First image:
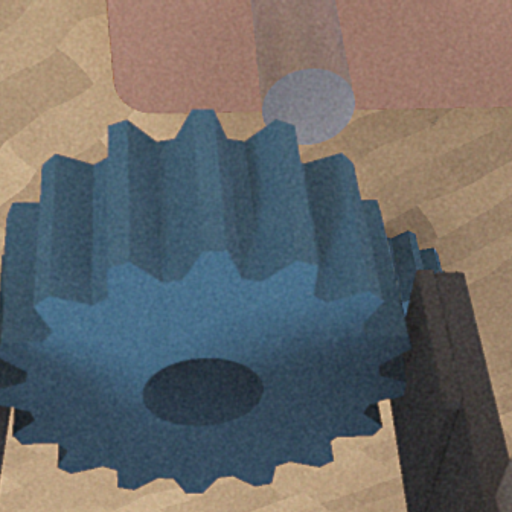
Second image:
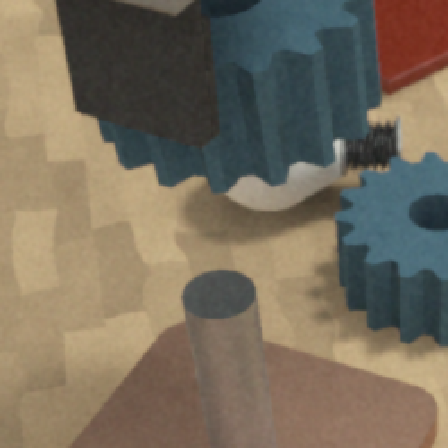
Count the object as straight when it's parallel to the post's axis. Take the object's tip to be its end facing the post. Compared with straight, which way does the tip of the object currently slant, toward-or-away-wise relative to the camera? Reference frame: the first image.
Toward the camera

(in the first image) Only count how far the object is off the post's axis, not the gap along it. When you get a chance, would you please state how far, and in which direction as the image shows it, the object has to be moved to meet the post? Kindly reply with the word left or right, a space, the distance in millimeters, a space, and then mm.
right 15.6 mm

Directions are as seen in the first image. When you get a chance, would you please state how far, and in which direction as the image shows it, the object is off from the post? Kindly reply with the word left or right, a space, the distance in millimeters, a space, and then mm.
left 15.6 mm
